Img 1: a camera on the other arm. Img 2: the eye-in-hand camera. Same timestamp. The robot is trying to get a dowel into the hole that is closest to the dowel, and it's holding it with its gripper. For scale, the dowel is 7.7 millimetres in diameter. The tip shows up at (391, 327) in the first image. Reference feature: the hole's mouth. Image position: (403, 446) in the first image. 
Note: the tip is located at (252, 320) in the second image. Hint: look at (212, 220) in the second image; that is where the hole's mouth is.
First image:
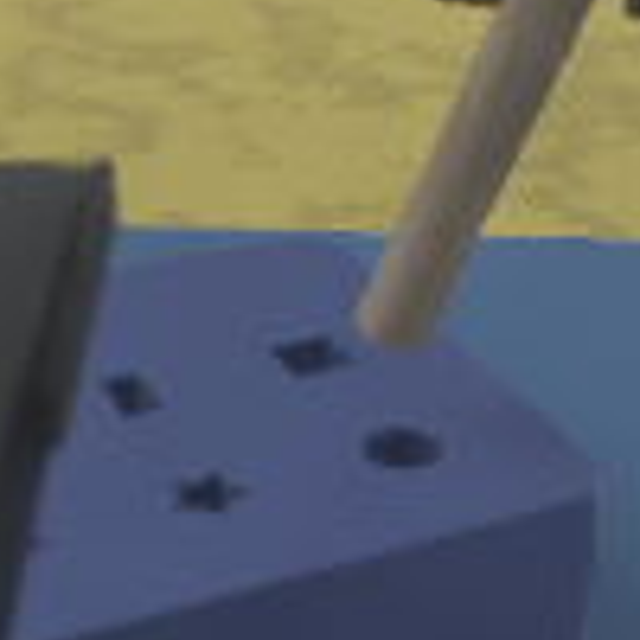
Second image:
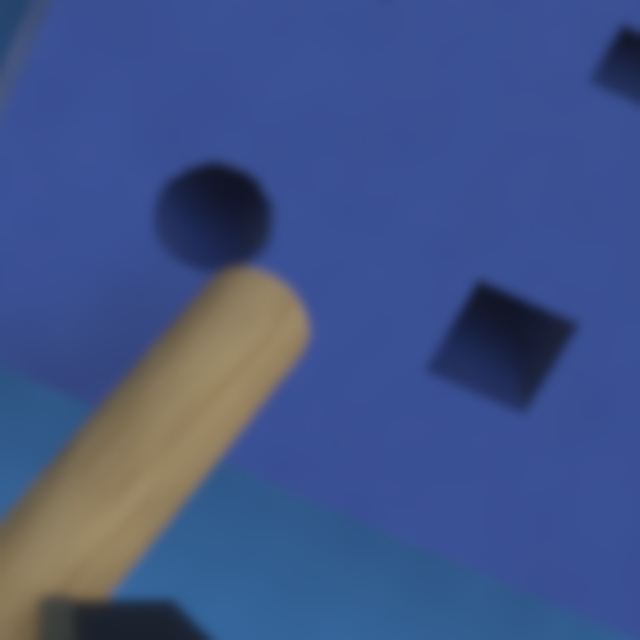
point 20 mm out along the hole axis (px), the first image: (408, 268)
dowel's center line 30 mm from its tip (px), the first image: (509, 80)
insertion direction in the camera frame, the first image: [-0.02, 0.91, 0.41]
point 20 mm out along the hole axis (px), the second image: (198, 353)
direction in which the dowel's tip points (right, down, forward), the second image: [0.48, -0.56, 0.67]
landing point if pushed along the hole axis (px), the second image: (258, 243)
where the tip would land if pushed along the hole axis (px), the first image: (388, 430)
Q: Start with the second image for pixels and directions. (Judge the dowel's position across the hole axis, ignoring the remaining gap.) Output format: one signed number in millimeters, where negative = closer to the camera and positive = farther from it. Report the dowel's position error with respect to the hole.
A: 1.4
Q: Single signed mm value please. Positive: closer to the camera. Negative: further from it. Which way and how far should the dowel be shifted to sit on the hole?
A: 1.4
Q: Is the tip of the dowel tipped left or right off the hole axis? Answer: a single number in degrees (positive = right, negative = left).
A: +20.9
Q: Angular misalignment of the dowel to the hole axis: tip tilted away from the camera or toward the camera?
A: toward
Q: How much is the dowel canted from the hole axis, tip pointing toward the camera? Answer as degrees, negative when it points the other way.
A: +6.3
